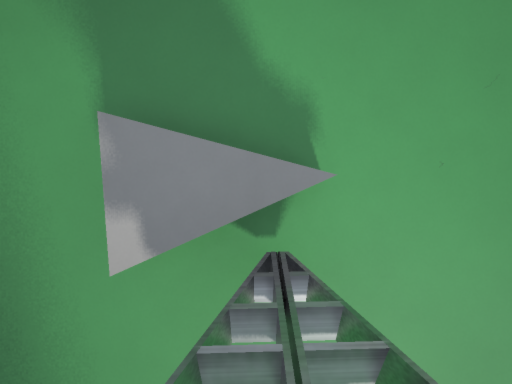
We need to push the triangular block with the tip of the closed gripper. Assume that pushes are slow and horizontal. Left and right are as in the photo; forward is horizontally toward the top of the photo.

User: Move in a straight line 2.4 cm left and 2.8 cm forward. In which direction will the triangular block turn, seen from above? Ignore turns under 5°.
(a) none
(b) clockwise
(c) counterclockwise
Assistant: c

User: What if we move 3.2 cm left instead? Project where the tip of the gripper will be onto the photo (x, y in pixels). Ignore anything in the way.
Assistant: (195, 261)

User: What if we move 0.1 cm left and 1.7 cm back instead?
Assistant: (274, 304)
